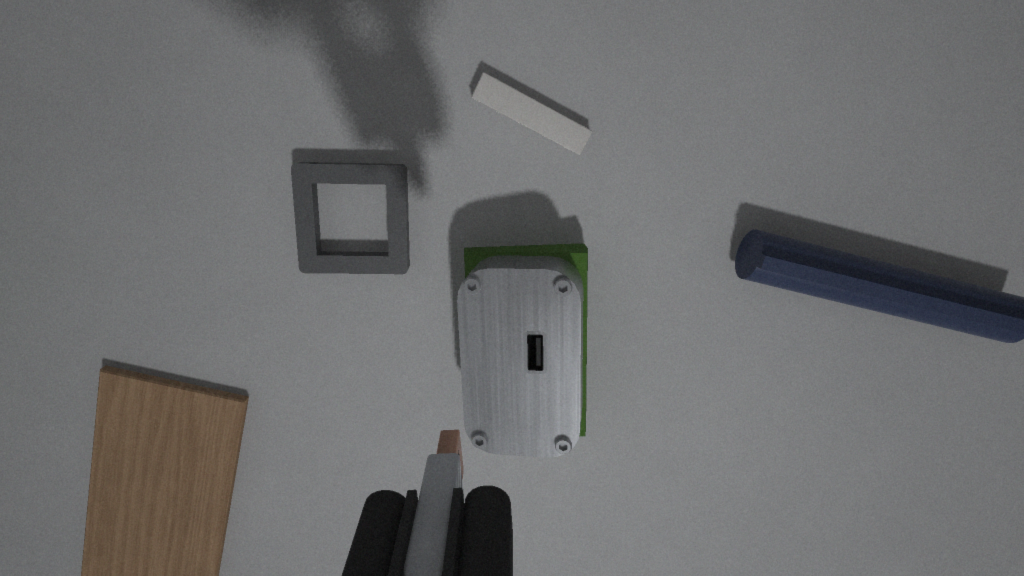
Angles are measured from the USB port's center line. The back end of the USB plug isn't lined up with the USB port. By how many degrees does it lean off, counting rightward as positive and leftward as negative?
+9.7°
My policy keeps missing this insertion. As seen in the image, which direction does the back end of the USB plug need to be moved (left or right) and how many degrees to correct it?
Left, 9.7 degrees
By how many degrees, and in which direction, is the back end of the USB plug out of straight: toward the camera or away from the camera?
1.6°, away from the camera
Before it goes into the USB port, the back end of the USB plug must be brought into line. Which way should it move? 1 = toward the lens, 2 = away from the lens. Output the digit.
1
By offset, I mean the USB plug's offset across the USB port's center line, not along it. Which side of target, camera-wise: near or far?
Far.
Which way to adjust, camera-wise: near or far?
Near.
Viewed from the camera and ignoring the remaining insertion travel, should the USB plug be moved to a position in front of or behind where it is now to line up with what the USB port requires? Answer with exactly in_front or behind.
in_front
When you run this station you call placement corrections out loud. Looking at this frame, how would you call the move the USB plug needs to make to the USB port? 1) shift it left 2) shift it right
2
